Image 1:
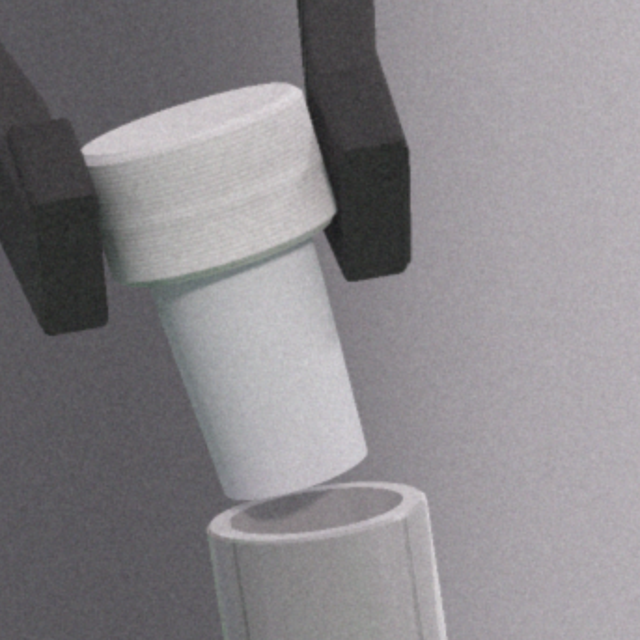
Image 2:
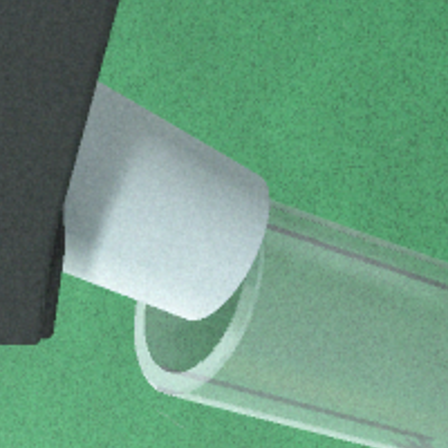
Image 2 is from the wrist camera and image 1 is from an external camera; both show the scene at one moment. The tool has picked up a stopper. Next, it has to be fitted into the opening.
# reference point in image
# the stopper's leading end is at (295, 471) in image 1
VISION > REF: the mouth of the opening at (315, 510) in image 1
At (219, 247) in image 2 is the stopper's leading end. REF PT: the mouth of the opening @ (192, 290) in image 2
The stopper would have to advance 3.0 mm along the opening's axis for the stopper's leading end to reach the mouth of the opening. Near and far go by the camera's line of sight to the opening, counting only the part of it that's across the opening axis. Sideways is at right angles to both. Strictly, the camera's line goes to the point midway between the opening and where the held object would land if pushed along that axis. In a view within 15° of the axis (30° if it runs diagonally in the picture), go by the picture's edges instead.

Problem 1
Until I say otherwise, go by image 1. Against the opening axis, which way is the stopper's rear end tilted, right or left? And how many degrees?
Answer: 8 degrees left

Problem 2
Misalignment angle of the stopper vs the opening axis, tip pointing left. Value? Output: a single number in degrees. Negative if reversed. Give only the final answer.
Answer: -8

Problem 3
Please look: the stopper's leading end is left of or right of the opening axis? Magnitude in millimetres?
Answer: 1.6 mm left

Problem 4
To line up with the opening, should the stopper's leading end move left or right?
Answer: Right

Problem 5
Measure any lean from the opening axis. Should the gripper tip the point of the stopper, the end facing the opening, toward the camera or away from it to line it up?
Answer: Toward the camera

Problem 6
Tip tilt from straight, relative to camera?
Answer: 2° away from the camera.

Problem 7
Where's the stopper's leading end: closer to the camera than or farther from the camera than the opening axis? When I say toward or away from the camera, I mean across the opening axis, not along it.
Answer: Farther

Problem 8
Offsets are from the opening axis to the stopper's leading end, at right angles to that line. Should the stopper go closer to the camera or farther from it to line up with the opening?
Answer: Closer
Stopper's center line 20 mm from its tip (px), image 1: (247, 315)
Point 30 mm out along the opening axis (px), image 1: (277, 260)
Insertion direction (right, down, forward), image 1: [0.15, 0.97, 0.21]
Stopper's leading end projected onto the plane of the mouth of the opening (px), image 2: (239, 253)
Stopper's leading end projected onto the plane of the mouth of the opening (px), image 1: (299, 495)
